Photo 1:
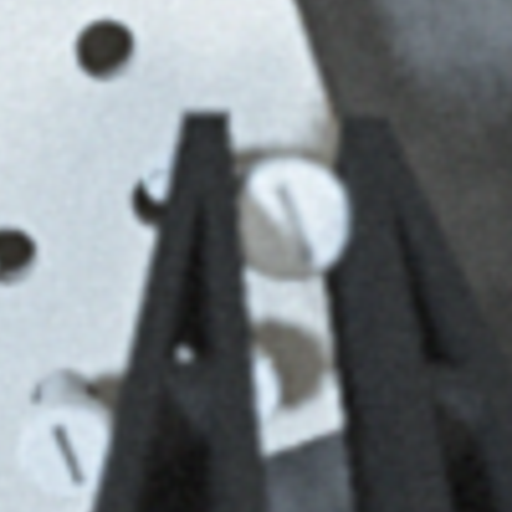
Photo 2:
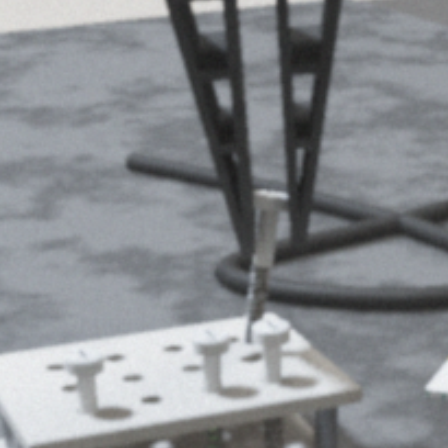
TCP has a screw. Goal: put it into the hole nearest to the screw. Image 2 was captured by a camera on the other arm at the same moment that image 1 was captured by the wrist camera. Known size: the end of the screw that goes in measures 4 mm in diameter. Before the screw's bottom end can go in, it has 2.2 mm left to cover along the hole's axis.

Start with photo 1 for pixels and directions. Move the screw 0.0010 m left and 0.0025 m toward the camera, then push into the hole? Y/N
No. That move goes the wrong way. Tilt the screw's tail end 12° left and 7° away from the camera, pivoting on its tip. Shift the screw 0.0010 m left and 0.0025 m away from the camera. Then push it straight in.

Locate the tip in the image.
(167, 174)

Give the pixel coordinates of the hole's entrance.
(161, 200)

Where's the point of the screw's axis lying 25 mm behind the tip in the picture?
(269, 212)

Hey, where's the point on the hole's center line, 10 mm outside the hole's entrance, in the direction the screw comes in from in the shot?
(173, 240)

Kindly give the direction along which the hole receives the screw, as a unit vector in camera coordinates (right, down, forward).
[-0.02, -0.27, 0.96]

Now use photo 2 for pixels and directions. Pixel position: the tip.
(251, 344)

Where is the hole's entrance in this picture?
(250, 359)

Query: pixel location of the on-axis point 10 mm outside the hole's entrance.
(249, 311)

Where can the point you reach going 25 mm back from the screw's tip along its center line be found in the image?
(268, 219)

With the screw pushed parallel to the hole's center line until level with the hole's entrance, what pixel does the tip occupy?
(251, 354)

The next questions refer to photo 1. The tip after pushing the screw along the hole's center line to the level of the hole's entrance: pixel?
(165, 166)

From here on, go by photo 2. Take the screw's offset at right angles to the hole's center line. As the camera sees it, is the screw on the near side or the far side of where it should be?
the far side
